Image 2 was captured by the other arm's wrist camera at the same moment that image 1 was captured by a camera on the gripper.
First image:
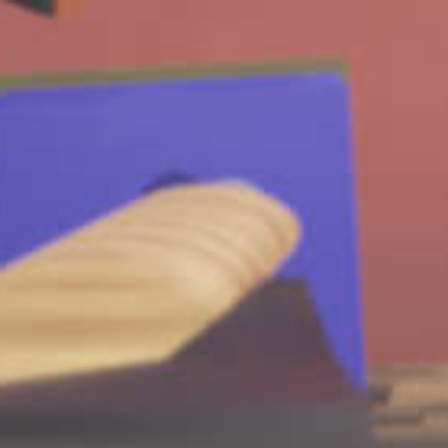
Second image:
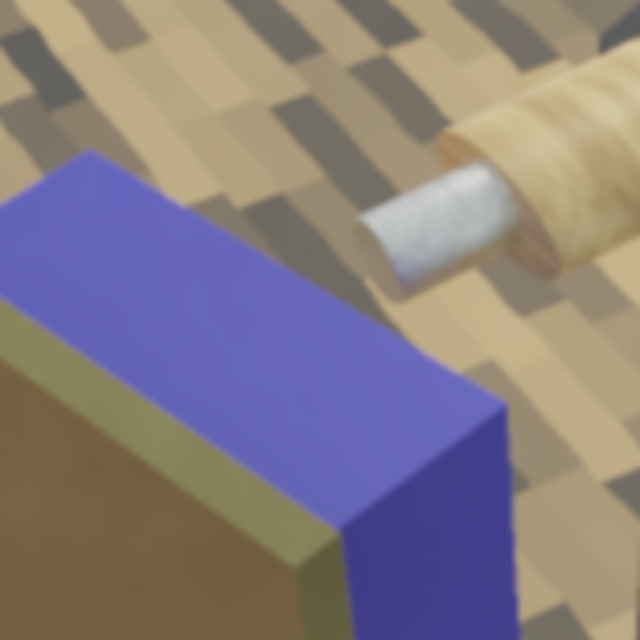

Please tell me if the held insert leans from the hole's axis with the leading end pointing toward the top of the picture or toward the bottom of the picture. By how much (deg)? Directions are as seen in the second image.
Up, 8°

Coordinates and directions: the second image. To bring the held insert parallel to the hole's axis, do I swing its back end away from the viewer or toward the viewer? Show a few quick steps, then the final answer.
Leading end at [377, 262]
30 mm back along its center line: [607, 150]
If it were straight, that would be at [564, 134]
The difference has a component of 33.8 px toward the viewer
At about 5.26 px/mm, that's 33.8 / 5.26 = 6.4 mm
Its back end leans asin(6.4 / 30) = 12° that way, so its leading end points away from the viewer
Answer: Away

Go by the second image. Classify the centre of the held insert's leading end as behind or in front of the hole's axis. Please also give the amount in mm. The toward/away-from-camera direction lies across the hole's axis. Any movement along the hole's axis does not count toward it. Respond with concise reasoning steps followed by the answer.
The second image: leading end at [377, 262], hole at [308, 410]
The first image: leading end at [234, 211], hole at [175, 201]
Let g be the gap along the axis, d the offset away from the second image's camera, and s the offset downward in the second image
s ≈ -8.8 mm
In the second image it looks 15.6 mm out along the axis: 0.89 g - 0.45 d - 0.01 s = 15.6
In the first image it looks 9.1 mm across the axis (right is positive): 0.86 d - 0.51 s = 9.1
Solving: g = 20.1 mm, d = 5.4 mm
Answer: Behind, 5.4 mm
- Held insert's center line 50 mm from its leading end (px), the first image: [114, 302]
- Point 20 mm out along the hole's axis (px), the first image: [169, 229]
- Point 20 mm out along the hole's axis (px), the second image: [443, 314]
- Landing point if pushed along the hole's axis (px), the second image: [242, 354]
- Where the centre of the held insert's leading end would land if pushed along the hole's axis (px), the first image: [233, 185]

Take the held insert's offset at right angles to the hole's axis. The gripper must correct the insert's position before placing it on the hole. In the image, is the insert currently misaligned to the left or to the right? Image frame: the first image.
To the right

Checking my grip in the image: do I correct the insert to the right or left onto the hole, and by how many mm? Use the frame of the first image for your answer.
Left, 10.0 mm
